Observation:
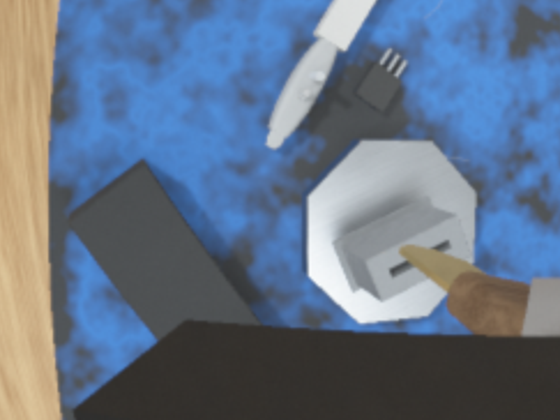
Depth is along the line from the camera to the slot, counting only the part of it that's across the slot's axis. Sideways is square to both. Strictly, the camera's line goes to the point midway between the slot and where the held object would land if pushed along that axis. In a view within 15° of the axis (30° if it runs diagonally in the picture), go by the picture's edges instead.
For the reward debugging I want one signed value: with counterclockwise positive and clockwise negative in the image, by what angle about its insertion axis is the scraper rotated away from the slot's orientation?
-37°
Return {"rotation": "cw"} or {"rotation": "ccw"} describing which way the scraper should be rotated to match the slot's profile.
{"rotation": "ccw"}
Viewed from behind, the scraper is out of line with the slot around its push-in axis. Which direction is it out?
Clockwise
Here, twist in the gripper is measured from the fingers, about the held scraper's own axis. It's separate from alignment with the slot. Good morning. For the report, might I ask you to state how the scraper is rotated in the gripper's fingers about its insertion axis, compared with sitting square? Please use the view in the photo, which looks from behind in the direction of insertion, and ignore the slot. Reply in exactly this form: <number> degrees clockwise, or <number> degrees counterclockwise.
20 degrees clockwise
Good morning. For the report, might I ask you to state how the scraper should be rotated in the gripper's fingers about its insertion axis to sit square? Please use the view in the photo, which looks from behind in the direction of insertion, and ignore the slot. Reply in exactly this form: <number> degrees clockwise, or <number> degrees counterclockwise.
20 degrees counterclockwise
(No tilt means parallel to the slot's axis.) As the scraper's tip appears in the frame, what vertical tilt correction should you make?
Tip tilted down
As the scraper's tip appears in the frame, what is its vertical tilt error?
Tip tilted up
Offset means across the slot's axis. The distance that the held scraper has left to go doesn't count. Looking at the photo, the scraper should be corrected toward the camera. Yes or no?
No
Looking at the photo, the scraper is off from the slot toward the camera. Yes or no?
Yes
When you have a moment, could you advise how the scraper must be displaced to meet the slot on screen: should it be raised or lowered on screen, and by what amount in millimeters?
Lowered, 3 mm
